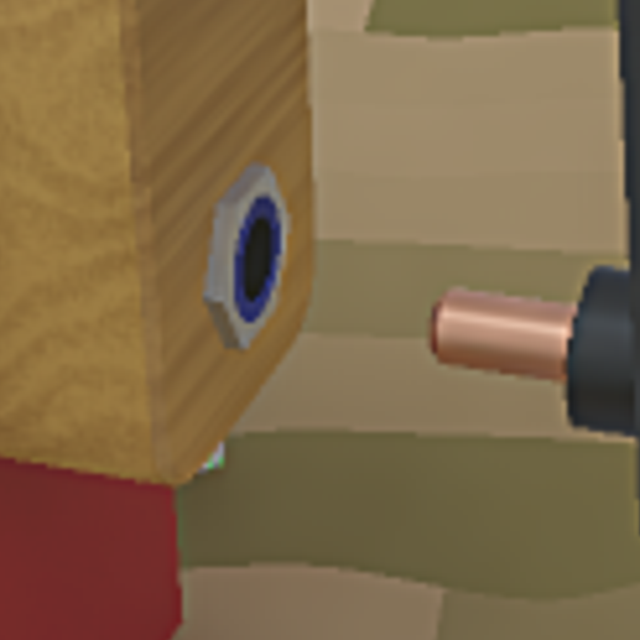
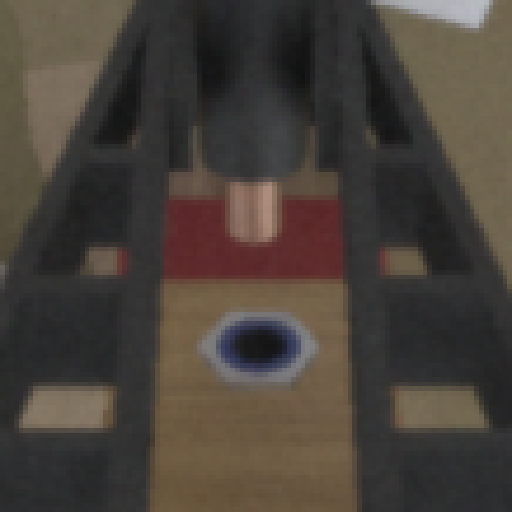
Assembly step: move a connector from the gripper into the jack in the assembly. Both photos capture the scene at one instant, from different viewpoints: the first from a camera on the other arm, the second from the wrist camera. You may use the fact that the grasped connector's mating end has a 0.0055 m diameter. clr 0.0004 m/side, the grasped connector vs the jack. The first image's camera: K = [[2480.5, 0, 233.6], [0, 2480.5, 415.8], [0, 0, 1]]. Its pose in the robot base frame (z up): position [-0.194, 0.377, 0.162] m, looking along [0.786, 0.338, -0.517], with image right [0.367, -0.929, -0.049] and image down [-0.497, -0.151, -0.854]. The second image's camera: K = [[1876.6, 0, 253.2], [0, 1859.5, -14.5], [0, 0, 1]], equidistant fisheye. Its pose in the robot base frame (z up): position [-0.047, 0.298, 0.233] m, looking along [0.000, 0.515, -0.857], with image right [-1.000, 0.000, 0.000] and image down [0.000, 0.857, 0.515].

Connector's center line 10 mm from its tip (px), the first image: x=573, y=344
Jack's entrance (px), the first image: x=257, y=258
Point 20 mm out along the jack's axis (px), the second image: x=259, y=204
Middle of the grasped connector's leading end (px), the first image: x=436, y=324
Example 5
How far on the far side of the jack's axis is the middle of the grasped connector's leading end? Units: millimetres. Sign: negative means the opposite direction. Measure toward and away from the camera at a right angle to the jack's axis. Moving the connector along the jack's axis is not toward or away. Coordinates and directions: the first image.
+2.3
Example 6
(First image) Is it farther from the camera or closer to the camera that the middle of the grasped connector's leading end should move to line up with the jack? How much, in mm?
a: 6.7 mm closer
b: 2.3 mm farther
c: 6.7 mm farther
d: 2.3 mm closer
d
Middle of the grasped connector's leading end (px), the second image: x=253, y=232
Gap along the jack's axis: 13.3 mm
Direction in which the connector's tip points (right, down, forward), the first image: [-0.93, -0.15, 0.34]
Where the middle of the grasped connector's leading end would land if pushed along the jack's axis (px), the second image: x=253, y=324
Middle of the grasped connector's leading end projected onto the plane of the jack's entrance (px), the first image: x=262, y=299
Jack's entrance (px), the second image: x=258, y=345
